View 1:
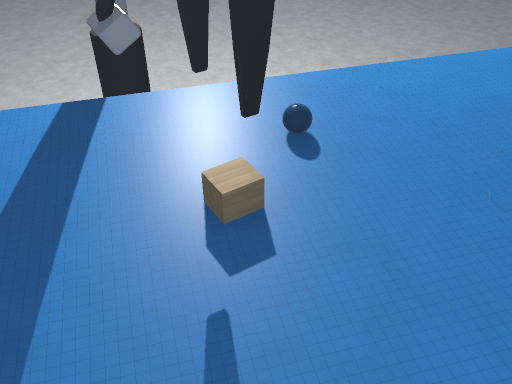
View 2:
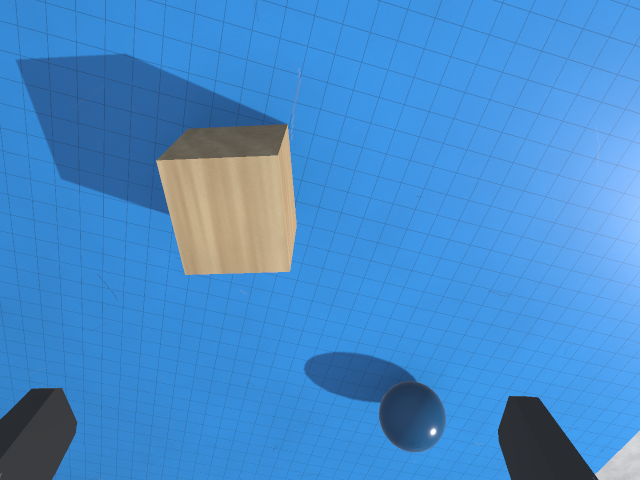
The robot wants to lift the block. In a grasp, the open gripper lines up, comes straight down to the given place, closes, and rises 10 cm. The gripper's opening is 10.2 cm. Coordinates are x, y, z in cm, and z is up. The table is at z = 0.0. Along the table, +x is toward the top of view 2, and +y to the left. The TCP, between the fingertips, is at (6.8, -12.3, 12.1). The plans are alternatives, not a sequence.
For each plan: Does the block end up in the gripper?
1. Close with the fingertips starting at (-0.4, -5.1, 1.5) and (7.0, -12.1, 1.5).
No.
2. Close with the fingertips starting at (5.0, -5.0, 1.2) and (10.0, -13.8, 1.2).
Yes.
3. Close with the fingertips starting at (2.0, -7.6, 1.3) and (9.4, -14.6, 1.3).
No.
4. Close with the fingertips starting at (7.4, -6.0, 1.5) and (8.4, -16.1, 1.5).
Yes.
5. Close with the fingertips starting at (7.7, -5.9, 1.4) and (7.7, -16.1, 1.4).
Yes.
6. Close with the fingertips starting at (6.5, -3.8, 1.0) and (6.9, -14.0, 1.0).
Yes.
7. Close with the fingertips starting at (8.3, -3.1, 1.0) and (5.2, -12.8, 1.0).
Yes.
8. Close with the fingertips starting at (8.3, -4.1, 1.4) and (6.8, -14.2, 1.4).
Yes.
